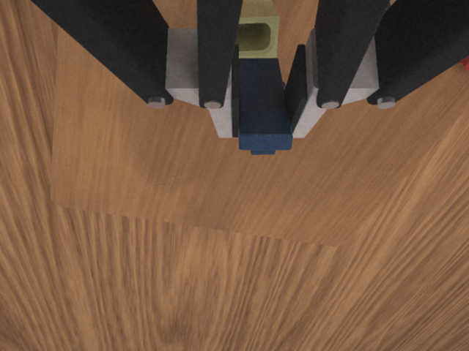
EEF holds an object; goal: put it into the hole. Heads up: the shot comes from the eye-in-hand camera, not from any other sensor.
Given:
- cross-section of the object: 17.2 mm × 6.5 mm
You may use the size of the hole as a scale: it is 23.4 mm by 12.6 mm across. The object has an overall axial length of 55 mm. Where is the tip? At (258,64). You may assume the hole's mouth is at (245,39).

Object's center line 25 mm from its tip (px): (261,95)
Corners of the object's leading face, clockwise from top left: (239,58), (277,58), (276,70), (239,70)
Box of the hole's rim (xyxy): [218, 23, 272, 53]
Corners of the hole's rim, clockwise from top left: (218,26), (272,23), (270,51), (219,53)
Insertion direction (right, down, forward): [-0.10, -0.69, 0.72]
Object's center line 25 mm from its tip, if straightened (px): (267,95)
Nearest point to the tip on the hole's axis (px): (249,53)
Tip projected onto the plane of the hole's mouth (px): (253,50)
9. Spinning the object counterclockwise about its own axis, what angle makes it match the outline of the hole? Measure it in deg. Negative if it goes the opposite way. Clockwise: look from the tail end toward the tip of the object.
0.0
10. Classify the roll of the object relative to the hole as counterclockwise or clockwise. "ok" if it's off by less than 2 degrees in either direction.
ok
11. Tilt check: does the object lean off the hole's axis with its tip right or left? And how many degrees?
Right, 5.6 degrees
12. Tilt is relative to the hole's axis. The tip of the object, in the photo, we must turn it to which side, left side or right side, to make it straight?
left
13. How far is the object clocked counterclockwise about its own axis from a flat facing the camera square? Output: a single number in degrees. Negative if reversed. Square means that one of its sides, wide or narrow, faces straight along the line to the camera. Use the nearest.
-7.4
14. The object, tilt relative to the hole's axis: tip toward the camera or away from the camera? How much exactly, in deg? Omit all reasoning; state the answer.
Away, 2.2 degrees
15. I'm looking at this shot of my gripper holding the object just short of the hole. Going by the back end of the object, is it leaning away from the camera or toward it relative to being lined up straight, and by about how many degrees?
Toward the camera, 2.2°
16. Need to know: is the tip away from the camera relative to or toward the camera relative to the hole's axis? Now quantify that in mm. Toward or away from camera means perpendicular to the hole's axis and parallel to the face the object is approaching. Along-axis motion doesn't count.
Away, 6.3 mm
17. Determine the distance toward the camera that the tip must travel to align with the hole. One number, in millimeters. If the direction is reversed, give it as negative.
6.3
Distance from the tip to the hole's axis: 6.6 mm
